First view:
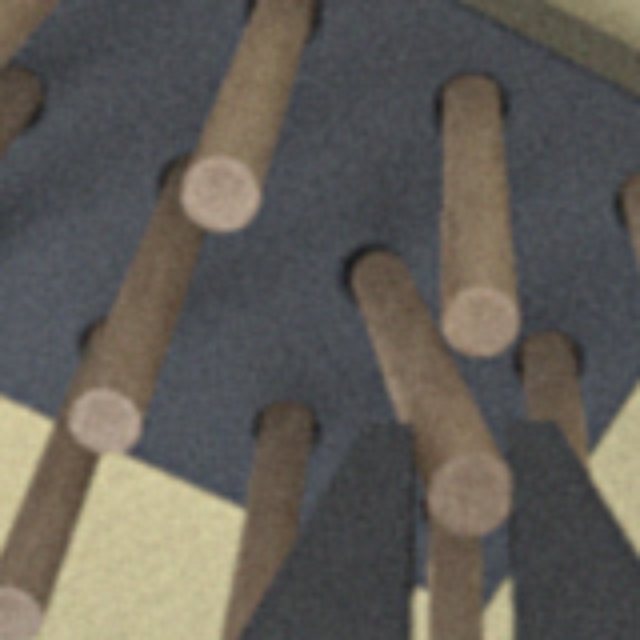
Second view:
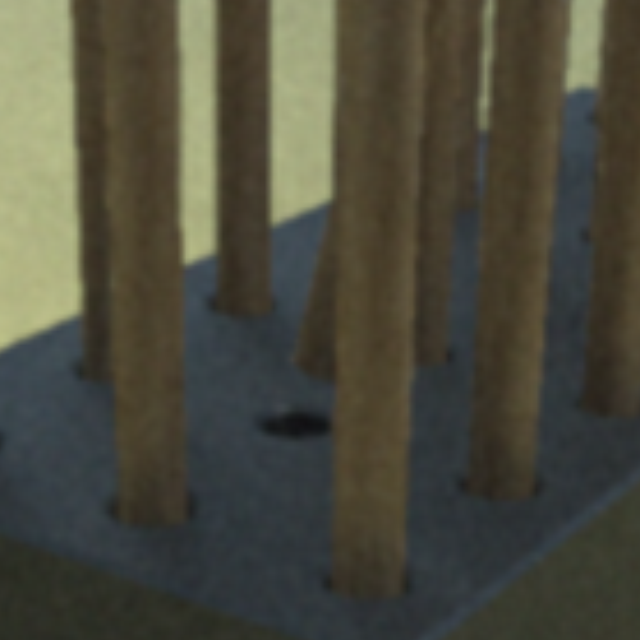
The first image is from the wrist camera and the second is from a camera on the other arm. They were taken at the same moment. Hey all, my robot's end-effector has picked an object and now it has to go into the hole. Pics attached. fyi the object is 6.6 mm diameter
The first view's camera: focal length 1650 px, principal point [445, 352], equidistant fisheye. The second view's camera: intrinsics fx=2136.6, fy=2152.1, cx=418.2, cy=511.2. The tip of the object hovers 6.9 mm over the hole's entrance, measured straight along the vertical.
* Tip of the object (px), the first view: [380, 279]
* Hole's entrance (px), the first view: [374, 277]
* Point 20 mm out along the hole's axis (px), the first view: [367, 350]
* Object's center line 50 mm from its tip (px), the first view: [431, 400]
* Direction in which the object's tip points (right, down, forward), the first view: [-0.13, -0.26, 0.96]
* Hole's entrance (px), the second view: [296, 420]
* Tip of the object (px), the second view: [324, 365]
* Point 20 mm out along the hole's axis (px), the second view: [299, 240]
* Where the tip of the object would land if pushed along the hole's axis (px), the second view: [323, 426]
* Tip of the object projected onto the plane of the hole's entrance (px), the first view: [382, 255]
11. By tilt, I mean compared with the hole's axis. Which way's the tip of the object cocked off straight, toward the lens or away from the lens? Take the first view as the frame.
Away
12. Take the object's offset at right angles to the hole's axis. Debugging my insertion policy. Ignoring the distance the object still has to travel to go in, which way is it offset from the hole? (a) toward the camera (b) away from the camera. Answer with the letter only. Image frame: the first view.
a
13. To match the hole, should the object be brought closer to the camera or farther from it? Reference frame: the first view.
Farther
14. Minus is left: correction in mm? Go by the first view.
-0.7 mm
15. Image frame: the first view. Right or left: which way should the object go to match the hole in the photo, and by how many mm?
Left, 0.7 mm
